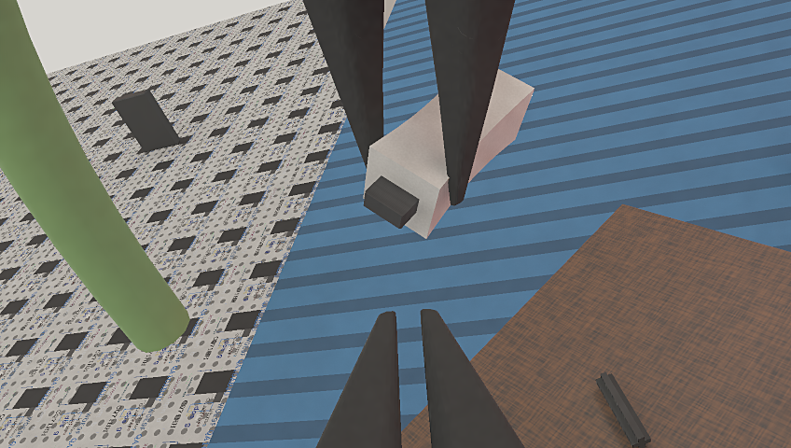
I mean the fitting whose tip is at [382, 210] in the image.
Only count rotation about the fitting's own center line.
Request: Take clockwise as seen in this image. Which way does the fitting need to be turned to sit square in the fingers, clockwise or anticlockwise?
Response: Anticlockwise

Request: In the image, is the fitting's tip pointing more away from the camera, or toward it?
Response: Toward
